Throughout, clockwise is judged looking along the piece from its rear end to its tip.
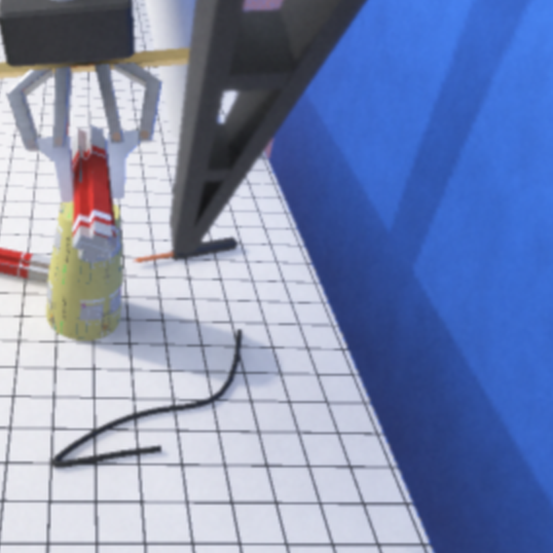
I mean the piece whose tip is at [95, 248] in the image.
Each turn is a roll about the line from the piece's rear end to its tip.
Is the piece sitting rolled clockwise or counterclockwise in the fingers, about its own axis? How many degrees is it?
29 degrees counterclockwise
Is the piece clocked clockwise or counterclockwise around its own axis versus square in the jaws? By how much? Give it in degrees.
29 degrees counterclockwise
